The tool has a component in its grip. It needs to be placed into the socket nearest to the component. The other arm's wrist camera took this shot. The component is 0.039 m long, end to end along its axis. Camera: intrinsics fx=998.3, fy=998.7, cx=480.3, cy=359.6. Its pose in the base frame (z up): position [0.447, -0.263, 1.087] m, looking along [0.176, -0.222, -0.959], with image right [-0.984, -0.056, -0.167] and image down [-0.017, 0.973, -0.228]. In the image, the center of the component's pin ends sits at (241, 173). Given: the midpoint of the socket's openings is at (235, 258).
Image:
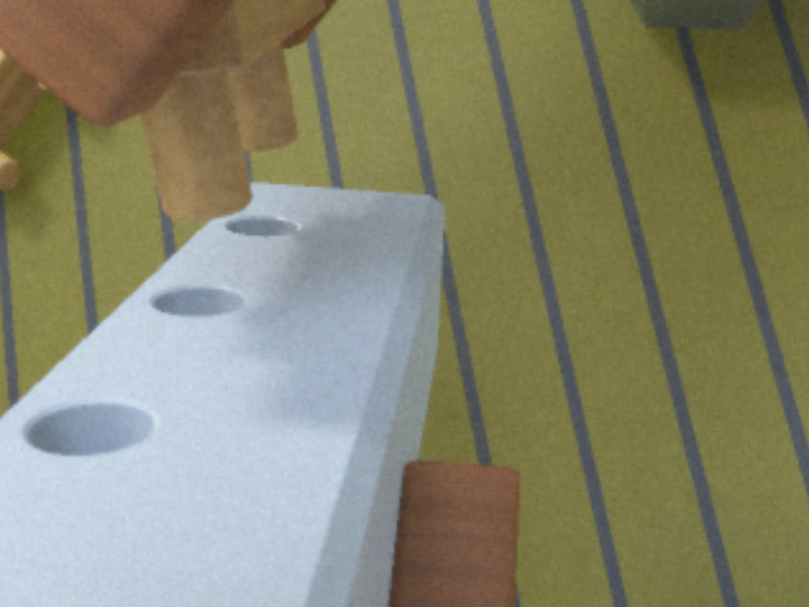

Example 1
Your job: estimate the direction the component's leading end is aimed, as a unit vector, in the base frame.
[-0.04, 0.78, -0.62]

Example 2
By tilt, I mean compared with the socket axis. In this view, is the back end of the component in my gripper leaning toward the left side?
Yes

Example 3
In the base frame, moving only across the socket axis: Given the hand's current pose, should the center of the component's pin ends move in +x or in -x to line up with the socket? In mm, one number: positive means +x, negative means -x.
3

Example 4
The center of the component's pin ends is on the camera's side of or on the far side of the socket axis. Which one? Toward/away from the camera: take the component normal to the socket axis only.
Camera's side

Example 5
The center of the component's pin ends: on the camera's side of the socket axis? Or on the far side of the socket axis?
Camera's side

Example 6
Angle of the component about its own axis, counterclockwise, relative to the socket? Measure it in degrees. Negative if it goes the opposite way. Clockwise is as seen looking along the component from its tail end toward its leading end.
2

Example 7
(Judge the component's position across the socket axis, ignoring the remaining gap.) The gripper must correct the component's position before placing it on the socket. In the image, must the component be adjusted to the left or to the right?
To the left

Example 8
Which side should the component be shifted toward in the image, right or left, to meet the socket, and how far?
Left, 1 mm

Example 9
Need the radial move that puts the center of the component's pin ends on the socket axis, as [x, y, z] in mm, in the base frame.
[2.5, -2.3, -2.8]

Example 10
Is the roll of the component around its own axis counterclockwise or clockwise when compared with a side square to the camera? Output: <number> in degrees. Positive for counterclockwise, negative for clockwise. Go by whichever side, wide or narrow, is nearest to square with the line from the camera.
-14
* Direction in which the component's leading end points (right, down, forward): [0.10, 0.90, 0.41]
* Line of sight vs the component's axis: 78°
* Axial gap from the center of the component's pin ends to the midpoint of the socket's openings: 11 mm
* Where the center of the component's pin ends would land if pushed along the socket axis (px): (243, 269)
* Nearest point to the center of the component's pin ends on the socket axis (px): (232, 164)
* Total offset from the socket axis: 4 mm
